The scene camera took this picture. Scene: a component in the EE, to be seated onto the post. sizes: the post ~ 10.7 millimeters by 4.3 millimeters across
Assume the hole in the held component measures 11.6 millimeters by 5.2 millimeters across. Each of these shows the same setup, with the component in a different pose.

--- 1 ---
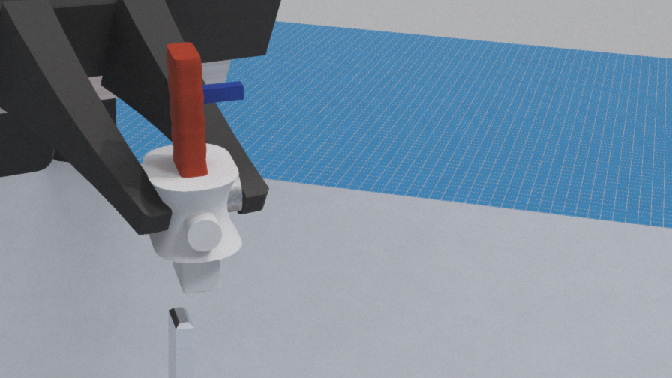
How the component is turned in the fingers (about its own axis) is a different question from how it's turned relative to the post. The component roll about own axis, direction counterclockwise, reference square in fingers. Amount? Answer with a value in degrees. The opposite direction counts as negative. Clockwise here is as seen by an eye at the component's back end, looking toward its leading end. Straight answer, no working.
-21

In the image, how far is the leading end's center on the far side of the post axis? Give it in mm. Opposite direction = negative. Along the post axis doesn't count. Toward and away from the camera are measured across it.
-0.4

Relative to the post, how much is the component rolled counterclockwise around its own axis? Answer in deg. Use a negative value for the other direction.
0

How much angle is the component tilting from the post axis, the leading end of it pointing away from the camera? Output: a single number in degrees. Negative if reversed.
+4

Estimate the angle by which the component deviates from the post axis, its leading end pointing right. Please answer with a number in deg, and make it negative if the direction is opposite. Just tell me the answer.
+4
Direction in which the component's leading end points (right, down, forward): [0.01, 0.92, 0.40]

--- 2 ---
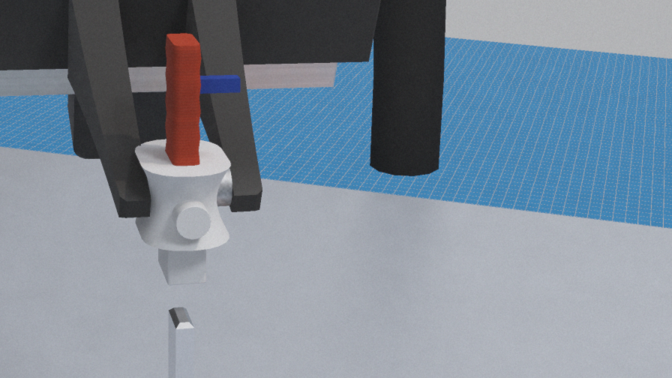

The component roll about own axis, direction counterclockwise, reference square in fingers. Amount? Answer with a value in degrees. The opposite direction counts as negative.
0

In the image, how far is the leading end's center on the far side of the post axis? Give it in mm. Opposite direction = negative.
0.0

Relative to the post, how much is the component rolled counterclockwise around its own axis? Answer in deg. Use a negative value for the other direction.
0

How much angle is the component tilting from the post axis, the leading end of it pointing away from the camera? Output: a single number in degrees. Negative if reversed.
0

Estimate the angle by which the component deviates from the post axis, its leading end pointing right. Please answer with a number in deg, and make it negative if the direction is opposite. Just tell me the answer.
0
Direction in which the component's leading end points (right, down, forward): [-0.04, 0.94, 0.33]

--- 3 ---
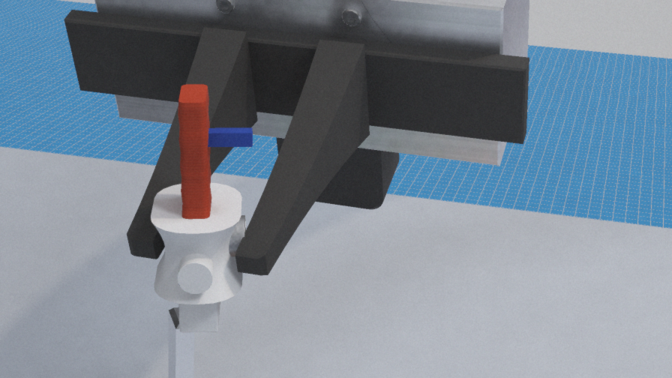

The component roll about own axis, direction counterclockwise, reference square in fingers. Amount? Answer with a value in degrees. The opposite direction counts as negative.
+19

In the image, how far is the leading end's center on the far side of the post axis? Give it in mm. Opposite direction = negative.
-2.9

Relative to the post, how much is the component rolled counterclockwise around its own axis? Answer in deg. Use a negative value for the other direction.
-13

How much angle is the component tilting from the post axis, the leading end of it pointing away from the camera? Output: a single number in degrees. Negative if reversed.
+4

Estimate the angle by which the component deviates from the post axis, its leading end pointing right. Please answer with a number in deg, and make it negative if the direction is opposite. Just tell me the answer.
+2
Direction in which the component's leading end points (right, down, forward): [-0.01, 0.92, 0.40]

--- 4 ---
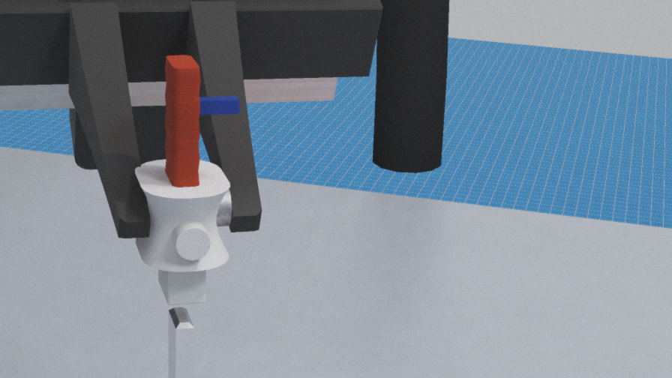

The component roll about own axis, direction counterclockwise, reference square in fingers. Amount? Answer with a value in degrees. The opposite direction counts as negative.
0

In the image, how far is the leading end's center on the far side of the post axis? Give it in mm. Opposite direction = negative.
+0.1

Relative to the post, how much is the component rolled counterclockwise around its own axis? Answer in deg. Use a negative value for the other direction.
0

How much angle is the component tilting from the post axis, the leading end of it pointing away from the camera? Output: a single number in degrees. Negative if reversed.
0

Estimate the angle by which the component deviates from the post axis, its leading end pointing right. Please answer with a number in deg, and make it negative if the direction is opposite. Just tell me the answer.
0
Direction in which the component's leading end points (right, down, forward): [-0.04, 0.94, 0.33]
